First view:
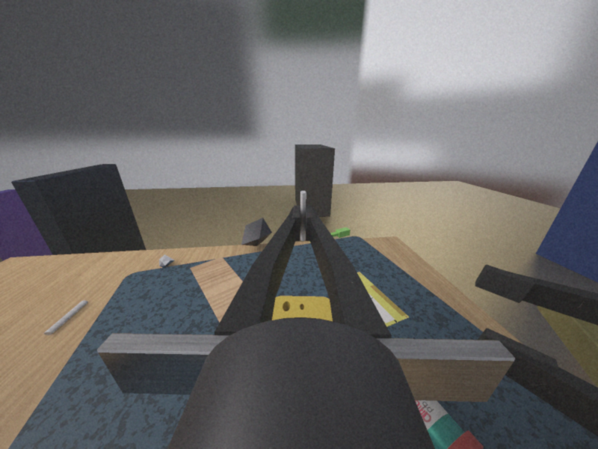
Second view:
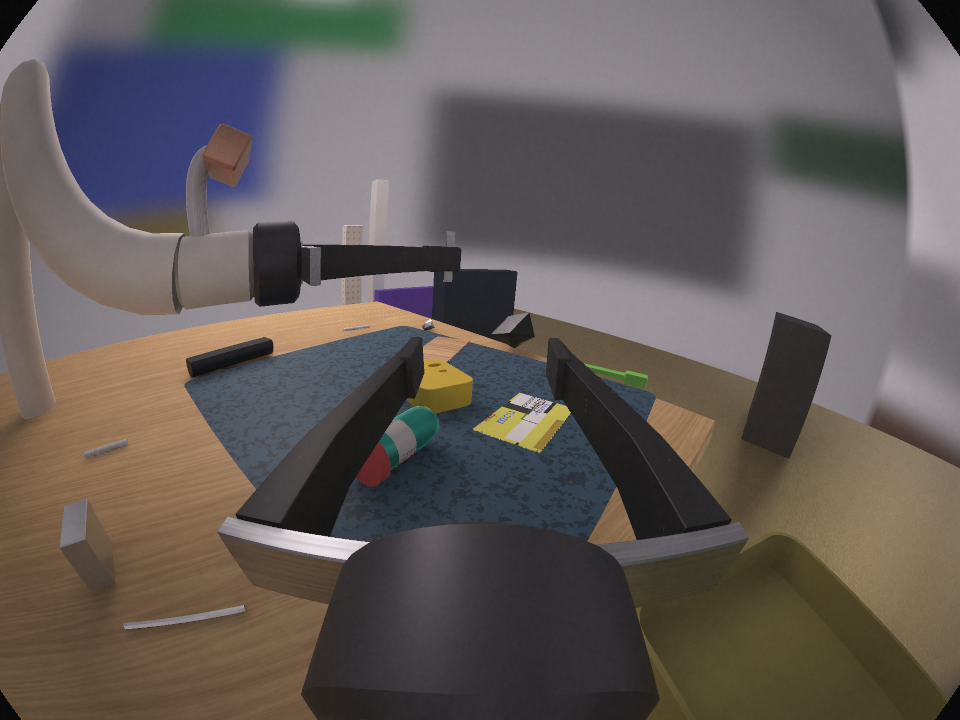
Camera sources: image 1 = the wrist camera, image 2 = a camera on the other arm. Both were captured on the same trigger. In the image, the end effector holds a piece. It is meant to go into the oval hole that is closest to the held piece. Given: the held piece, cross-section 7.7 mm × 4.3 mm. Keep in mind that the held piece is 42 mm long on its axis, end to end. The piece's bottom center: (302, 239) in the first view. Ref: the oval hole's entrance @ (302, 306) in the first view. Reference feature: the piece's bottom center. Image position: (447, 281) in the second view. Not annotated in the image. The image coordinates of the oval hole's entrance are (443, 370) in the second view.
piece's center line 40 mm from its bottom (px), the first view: (303, 194)
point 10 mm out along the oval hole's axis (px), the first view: (302, 299)
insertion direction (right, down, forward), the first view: [0.00, 0.91, 0.41]
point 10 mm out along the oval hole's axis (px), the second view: (443, 360)
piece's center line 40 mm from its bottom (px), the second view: (450, 233)
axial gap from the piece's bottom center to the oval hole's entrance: 78.3 mm
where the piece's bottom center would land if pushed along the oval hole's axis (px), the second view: (443, 370)
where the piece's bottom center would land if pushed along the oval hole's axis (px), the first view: (302, 306)
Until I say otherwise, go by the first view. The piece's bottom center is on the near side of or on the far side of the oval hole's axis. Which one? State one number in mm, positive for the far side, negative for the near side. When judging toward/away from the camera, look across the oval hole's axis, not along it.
0.0
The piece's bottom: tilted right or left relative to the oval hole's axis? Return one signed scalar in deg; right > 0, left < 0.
0
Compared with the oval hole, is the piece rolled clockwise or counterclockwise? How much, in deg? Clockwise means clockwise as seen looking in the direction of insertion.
Unclear from this view: probably between 20 degrees clockwise and 12 degrees counterclockwise. I'd look again from closer, or from another side.
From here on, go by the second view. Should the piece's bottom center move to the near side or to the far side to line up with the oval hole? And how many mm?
0.0 mm
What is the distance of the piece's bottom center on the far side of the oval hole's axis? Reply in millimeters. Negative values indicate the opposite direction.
0.0
